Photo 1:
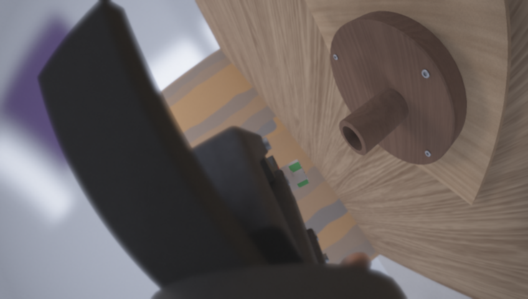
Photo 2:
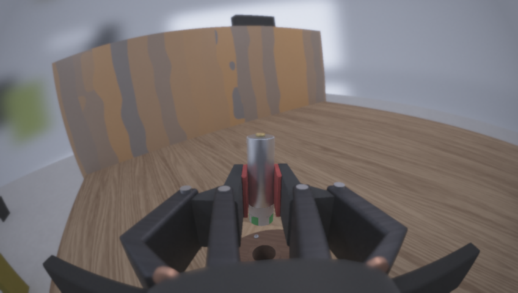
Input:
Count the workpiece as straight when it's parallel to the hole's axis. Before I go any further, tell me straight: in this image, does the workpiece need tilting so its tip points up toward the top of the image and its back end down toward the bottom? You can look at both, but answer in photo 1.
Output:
Yes
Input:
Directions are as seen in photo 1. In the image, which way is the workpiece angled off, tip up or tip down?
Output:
Tip down
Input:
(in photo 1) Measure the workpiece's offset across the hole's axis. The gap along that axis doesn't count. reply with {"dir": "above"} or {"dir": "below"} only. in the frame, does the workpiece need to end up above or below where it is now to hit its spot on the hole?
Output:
{"dir": "below"}
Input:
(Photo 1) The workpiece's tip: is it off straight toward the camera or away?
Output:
Toward, by 5°.
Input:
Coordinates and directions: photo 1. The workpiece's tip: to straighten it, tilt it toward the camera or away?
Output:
Away, by 5°.
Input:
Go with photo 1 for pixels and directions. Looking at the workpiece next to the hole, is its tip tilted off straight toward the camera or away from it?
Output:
Its tip is tilted off toward the camera.
